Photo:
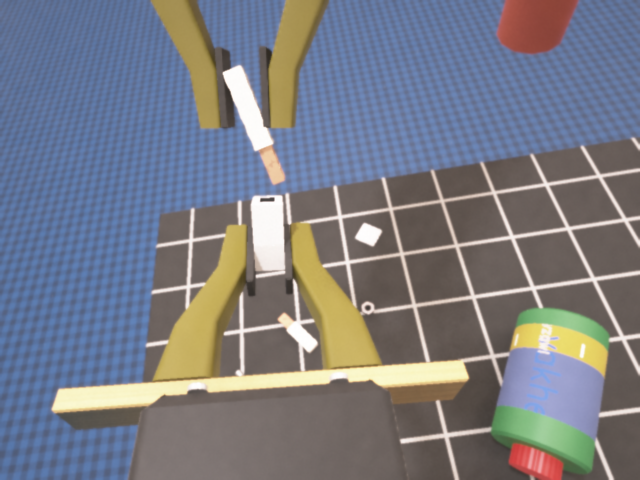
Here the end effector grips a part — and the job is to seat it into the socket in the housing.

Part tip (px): (279, 180)
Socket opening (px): (267, 199)
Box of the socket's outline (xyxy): [259, 197, 275, 202]
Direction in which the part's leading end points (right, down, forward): [0.35, 0.88, 0.32]
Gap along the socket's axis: 5.2 mm
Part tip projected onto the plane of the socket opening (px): (279, 194)
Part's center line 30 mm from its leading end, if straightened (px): (275, 93)
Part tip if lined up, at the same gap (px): (266, 184)
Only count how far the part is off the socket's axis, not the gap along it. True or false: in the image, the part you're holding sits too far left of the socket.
False
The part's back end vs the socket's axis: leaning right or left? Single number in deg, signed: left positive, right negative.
20
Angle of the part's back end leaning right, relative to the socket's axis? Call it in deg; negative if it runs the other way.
-20
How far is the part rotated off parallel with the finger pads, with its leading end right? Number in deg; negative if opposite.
20
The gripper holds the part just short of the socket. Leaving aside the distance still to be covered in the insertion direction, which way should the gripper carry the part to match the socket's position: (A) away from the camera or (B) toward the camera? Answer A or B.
B
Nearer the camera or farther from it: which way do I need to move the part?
Nearer the camera.
